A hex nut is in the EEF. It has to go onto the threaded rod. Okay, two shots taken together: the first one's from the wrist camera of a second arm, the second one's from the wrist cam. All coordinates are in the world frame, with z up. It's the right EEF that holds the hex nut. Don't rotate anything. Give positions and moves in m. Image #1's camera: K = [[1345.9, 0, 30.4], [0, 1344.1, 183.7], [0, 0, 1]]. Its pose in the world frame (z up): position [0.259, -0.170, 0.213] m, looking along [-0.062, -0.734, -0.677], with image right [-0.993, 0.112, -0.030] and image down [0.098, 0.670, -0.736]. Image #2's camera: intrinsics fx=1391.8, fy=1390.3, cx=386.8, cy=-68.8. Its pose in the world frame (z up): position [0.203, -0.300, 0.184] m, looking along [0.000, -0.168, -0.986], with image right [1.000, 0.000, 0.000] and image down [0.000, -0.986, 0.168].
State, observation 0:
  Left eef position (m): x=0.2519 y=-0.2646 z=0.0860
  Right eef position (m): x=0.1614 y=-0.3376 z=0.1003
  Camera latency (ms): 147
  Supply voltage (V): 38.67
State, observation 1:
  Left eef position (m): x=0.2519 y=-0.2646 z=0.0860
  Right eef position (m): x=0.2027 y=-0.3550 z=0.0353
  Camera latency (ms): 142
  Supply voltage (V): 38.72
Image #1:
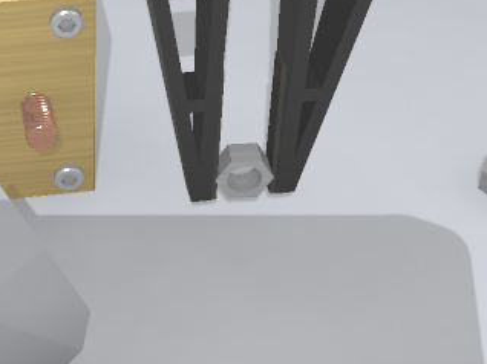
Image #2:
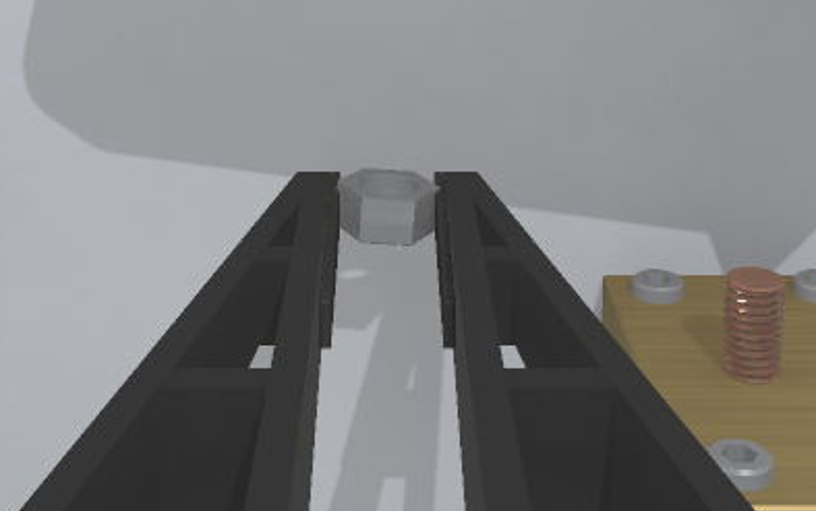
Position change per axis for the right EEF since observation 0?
x=0.0413 y=-0.0174 z=-0.0650
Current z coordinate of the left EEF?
0.0860
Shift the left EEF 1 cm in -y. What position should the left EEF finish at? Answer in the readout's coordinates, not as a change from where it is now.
x=0.2519 y=-0.2746 z=0.0860
